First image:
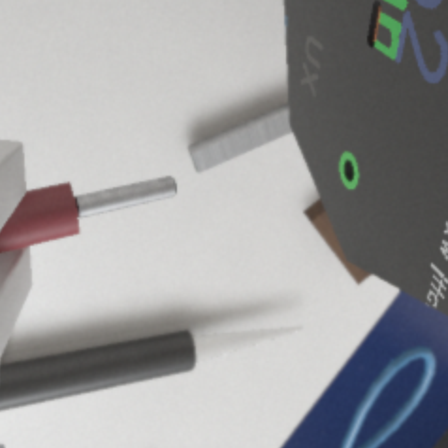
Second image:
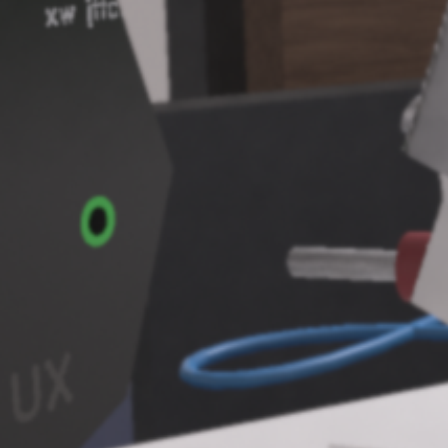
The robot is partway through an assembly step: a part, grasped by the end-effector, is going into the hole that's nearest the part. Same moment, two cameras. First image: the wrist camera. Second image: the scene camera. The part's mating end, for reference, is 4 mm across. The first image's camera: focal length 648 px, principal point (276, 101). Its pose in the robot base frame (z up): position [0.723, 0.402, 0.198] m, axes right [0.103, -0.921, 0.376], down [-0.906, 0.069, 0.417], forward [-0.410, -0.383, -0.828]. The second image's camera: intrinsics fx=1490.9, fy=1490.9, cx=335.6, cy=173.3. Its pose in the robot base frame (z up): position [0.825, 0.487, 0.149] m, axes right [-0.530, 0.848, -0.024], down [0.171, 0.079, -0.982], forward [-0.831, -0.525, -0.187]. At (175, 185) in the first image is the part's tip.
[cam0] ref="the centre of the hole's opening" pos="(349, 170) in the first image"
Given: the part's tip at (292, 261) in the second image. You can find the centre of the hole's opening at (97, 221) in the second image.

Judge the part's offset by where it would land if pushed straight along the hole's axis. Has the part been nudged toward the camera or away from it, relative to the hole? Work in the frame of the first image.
Away from it
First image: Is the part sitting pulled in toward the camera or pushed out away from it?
Pushed out away from the camera, 2 mm.
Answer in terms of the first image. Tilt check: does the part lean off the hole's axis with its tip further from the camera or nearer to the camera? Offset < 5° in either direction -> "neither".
neither
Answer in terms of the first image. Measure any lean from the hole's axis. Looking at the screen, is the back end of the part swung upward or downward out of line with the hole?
downward
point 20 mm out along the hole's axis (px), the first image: (256, 182)
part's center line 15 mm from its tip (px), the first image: (91, 203)
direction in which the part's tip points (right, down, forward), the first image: [0.90, -0.16, 0.40]
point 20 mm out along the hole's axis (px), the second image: (204, 234)
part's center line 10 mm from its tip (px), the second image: (356, 264)
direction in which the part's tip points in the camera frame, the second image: [-0.88, -0.01, 0.47]
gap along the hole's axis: 35 mm
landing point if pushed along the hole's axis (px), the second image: (98, 236)
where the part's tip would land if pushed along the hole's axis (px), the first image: (343, 164)
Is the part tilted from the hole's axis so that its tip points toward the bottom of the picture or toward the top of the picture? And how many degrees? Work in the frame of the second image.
down, 4.4°
